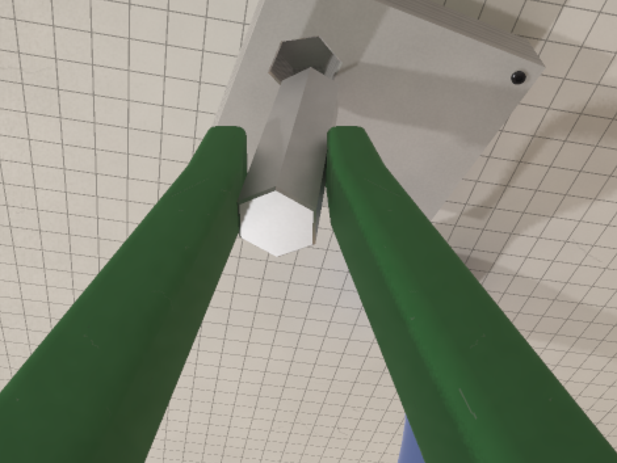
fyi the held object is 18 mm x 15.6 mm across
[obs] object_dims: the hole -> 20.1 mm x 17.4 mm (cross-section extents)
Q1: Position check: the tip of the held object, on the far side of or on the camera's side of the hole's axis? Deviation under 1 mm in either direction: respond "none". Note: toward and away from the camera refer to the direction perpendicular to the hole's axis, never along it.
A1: Far side
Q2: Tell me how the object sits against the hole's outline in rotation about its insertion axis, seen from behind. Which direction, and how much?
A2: Counterclockwise, 21.7 degrees
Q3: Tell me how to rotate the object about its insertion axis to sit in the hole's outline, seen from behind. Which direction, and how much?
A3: Clockwise, 21.7 degrees
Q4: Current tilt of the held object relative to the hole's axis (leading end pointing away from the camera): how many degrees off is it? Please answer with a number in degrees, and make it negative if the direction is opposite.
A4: 5.5
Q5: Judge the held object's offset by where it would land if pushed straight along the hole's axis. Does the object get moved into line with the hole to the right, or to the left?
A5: left
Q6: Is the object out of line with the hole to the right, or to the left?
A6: right
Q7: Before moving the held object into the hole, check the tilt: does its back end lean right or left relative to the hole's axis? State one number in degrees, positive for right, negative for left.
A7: -7.3
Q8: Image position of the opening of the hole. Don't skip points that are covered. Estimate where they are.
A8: (305, 67)
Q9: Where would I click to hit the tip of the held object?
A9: (310, 96)
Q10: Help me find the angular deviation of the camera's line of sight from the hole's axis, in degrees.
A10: 29.2
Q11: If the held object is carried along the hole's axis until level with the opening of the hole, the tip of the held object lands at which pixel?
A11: (310, 79)
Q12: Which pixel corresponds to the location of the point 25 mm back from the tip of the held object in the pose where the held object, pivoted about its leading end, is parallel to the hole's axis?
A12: (311, 150)
